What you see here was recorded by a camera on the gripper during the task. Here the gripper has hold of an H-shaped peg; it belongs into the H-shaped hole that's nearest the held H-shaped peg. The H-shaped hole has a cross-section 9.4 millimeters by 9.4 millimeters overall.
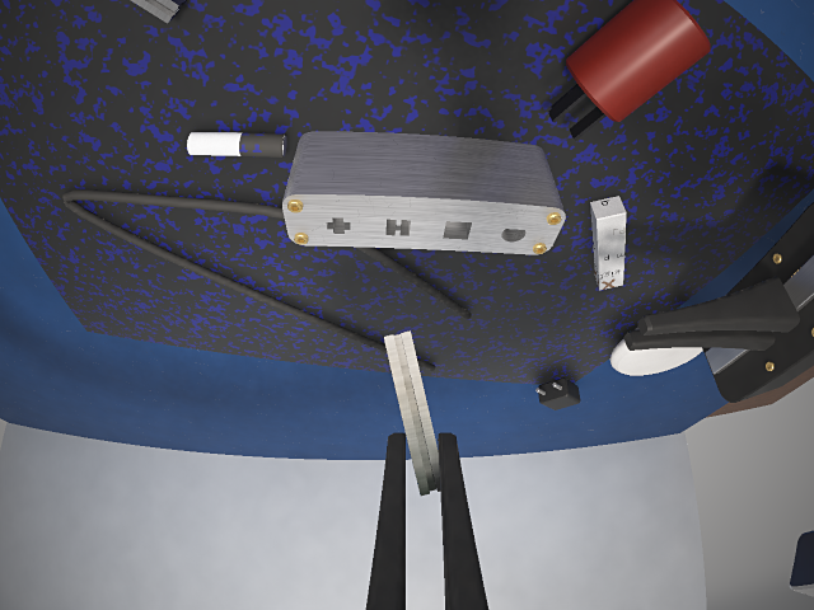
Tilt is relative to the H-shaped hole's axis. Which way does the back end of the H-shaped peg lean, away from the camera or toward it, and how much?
Away from the camera, 22 degrees.
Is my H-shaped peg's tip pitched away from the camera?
No.
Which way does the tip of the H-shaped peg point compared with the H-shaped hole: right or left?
Left
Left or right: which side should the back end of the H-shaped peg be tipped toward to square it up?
Left
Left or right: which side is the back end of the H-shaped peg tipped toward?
Right
